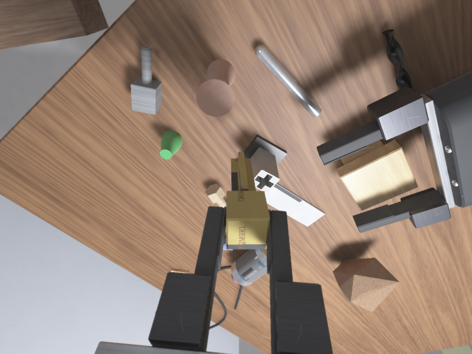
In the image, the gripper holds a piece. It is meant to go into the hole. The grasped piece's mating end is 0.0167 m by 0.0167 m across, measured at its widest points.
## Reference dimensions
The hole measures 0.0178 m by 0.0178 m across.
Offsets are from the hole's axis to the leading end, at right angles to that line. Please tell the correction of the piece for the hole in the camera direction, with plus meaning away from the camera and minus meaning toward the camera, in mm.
+26.7 mm
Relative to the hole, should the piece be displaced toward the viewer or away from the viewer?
Away from the viewer
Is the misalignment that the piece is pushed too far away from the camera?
No
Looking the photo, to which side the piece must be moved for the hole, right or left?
Right
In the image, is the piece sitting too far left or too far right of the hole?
Left
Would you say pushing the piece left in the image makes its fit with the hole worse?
Yes
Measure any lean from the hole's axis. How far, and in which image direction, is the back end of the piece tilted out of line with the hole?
3° to the right
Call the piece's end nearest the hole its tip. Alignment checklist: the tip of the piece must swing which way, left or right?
right
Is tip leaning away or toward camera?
away
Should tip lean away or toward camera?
toward
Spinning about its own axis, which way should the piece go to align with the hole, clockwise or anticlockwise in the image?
It should go clockwise.
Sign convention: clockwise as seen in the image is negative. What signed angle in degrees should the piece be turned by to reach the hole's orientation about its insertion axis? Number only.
-30
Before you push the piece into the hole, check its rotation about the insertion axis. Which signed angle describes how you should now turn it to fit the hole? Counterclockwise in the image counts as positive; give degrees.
-30°
